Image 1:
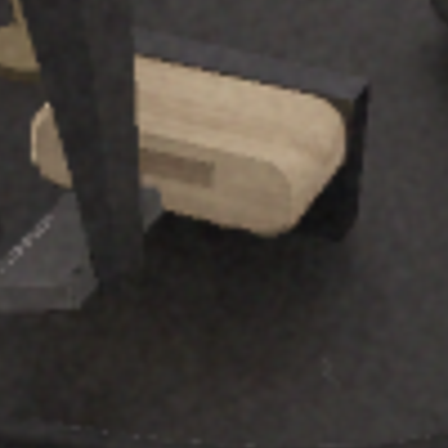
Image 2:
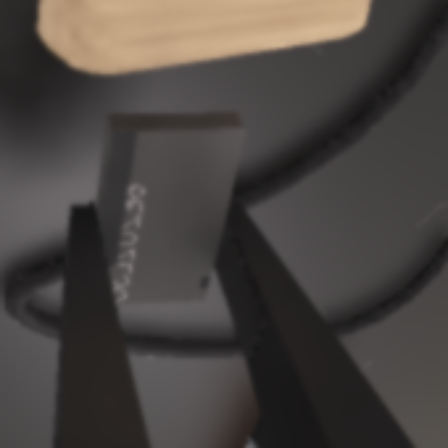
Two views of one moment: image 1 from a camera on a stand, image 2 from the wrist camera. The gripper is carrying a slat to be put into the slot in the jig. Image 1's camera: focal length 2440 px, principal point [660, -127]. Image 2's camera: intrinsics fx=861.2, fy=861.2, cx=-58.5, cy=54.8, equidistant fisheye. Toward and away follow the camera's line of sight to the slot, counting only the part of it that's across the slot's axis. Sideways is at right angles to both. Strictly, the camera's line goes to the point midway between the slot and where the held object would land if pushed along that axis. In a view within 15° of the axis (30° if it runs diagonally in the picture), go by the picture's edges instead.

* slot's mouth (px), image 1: [157, 164]
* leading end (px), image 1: [107, 199]
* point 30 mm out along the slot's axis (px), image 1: [97, 228]
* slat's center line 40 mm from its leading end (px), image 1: [21, 291]
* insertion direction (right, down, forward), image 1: [0.22, -0.33, 0.92]
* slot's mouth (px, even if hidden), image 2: [213, 35]
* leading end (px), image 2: [177, 121]
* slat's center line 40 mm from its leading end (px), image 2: [146, 284]
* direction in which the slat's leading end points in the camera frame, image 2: [0.00, -0.87, -0.48]
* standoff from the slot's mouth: 17.1 mm
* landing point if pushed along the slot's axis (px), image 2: [191, 35]
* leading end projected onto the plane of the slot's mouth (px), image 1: [140, 164]
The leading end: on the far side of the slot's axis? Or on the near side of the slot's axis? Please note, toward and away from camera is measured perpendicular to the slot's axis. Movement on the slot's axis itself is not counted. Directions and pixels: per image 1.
far side
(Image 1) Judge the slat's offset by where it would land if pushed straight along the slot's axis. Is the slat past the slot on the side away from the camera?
Yes
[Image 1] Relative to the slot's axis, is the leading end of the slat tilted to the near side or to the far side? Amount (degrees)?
far side, 0.7°
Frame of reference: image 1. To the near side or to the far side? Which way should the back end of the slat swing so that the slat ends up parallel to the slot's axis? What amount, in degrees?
far side, 0.7°
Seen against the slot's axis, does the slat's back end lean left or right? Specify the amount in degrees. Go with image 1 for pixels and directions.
right, 0.2°
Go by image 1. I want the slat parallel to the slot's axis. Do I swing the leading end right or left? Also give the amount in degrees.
right, 0.2°
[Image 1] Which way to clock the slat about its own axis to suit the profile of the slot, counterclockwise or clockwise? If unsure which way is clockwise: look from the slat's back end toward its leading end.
clockwise
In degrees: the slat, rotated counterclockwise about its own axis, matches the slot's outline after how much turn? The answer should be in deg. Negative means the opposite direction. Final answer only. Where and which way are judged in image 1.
-16.2
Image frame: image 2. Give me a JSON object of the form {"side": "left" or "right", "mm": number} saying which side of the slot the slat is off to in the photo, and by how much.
{"side": "left", "mm": 3.6}
